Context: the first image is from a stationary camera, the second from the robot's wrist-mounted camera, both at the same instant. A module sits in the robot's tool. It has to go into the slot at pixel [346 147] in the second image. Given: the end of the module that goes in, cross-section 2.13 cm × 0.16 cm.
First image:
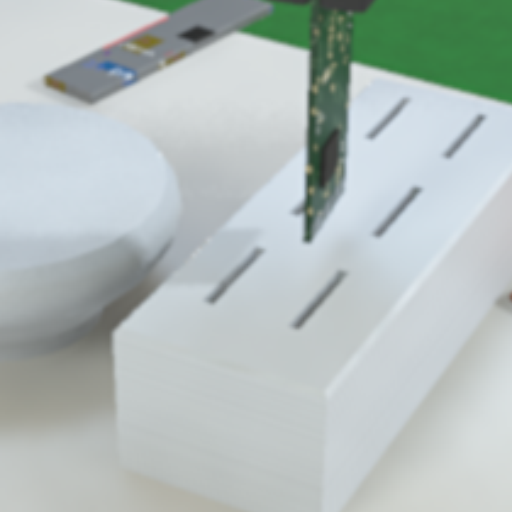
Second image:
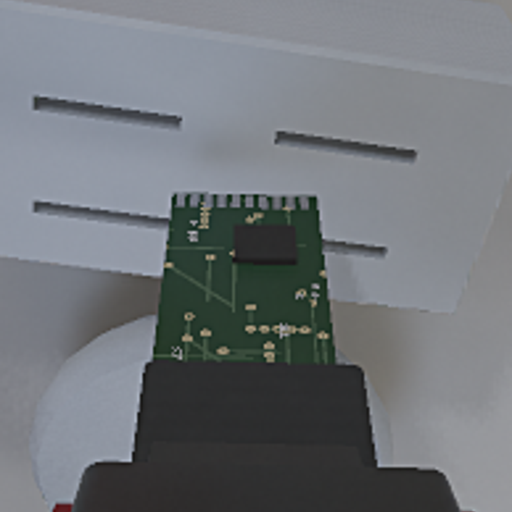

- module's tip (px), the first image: (324, 216)
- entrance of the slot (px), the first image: (319, 298)
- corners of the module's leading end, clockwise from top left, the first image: (337, 189), (345, 191), (310, 244), (302, 242)
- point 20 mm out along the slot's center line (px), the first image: (323, 206)
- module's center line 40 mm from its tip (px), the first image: (332, 22)
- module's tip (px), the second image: (244, 198)
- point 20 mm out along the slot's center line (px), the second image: (358, 216)
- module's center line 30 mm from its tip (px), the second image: (244, 323)
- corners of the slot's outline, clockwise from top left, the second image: (276, 130), (418, 150), (414, 164), (274, 144)
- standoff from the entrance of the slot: 8.5 mm
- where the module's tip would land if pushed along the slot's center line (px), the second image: (244, 170)
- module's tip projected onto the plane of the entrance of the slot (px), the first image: (322, 253)
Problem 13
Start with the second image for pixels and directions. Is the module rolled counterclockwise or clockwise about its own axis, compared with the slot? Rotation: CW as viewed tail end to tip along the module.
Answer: counterclockwise
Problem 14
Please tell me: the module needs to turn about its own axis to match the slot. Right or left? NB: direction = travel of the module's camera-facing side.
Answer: right
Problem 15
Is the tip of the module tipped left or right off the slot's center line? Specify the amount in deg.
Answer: 0°
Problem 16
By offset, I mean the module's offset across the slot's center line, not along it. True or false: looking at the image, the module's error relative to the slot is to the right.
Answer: False
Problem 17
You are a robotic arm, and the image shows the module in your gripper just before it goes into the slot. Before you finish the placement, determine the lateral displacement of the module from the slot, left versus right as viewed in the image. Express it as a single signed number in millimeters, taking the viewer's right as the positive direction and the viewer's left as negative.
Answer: -15.8 mm
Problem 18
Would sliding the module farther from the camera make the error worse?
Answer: Yes
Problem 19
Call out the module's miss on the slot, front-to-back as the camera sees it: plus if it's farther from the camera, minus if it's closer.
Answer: +2.1 mm
